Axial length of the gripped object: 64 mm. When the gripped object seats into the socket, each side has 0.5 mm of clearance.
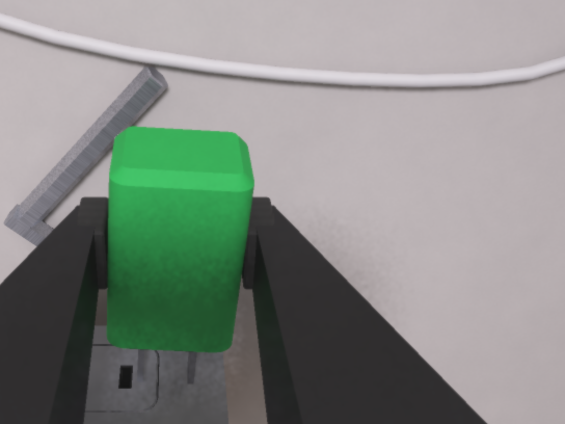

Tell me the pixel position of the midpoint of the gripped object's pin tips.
(165, 374)
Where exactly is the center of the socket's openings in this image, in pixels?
(100, 376)
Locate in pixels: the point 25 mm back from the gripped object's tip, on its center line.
(171, 298)
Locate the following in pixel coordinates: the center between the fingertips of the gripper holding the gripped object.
(175, 224)
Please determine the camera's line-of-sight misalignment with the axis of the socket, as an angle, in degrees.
45
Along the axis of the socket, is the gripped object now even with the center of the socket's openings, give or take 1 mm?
yes
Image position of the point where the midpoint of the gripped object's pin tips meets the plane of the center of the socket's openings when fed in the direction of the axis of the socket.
(165, 376)
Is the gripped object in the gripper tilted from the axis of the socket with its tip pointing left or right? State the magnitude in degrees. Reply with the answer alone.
4° left
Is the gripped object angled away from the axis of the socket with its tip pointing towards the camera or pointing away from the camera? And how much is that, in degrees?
0°
